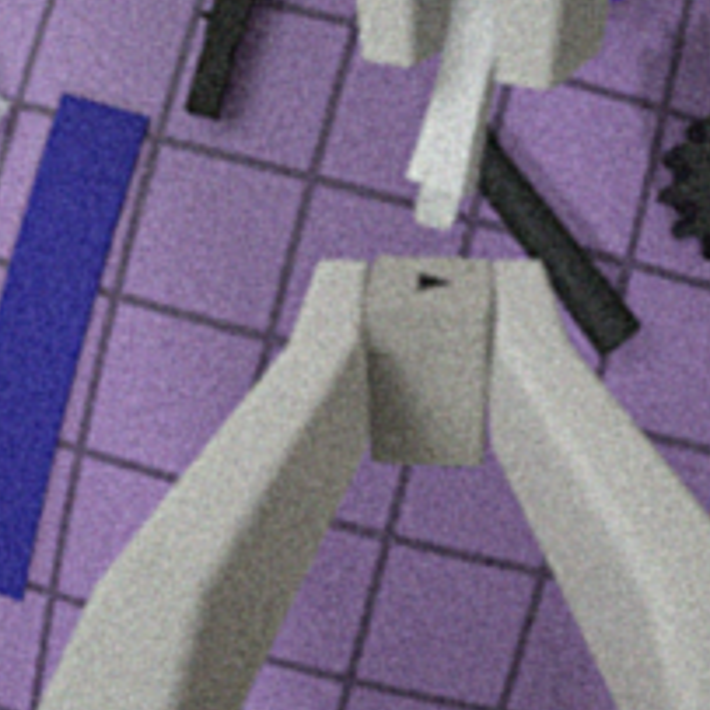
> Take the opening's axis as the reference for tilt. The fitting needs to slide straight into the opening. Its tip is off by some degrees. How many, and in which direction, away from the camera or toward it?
4 degrees, toward the camera.
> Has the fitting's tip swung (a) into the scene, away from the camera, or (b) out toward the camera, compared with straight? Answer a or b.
b
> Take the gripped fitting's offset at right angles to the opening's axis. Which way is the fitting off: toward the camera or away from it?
Away from the camera, 5.3 mm.
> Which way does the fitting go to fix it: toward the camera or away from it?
Toward the camera, 5.3 mm.
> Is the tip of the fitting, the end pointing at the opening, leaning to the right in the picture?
No
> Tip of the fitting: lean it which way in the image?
Right
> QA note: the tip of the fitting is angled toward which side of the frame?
Left
